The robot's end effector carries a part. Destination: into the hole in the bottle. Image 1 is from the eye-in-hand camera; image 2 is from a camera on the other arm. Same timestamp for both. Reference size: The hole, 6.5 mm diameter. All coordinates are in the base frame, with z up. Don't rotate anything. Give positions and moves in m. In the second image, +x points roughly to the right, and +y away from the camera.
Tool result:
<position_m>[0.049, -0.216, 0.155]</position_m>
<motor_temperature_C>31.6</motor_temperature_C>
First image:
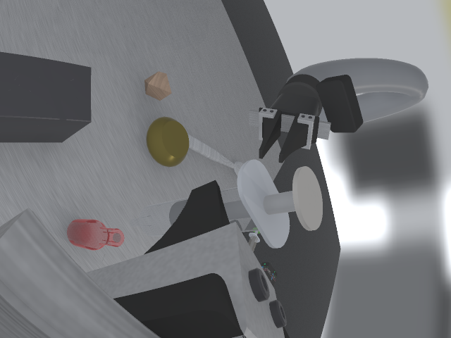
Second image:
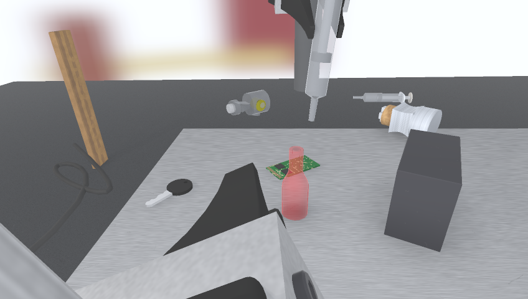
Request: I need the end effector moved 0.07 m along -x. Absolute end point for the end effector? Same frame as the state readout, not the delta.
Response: [-0.021, -0.216, 0.155]
